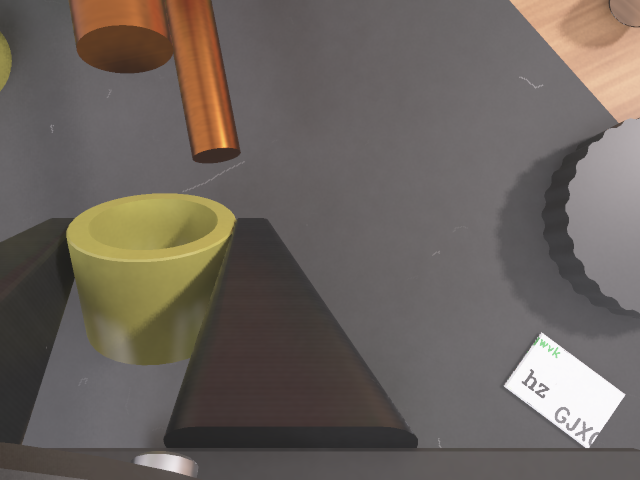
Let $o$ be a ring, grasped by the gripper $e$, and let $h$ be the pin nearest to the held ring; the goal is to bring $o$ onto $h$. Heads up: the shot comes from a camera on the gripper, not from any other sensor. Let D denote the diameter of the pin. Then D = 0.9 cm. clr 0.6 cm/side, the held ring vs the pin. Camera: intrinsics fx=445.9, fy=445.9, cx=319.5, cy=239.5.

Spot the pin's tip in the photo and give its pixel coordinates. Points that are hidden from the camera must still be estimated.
[216, 155]
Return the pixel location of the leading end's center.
[155, 221]
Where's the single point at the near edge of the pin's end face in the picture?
[217, 148]
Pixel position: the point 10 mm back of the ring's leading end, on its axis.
[160, 271]
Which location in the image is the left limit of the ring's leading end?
[66, 227]
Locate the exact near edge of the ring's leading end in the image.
[149, 260]
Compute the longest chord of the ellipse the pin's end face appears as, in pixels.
49
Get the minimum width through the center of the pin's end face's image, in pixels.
14
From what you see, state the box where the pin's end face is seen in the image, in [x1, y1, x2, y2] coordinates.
[192, 147, 240, 163]
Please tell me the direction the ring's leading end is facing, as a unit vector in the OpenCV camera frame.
[0.07, -0.89, -0.45]
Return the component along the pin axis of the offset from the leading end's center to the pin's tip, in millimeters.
11.0
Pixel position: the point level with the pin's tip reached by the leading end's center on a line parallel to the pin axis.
[144, 159]
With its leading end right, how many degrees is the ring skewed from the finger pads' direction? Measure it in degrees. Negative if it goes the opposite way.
4.0
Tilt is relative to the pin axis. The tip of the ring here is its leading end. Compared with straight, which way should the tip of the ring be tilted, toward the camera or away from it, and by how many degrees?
Away from the camera, 34.3°
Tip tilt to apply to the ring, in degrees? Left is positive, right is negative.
+5.9°
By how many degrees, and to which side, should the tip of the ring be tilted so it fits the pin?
5.9° to the left
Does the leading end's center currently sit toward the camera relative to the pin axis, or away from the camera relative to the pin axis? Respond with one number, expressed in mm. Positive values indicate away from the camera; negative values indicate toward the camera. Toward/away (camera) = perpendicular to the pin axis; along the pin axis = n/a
-2.8
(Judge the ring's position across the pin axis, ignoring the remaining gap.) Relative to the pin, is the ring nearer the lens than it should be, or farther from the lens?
Nearer
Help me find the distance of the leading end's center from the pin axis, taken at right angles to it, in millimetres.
12.8
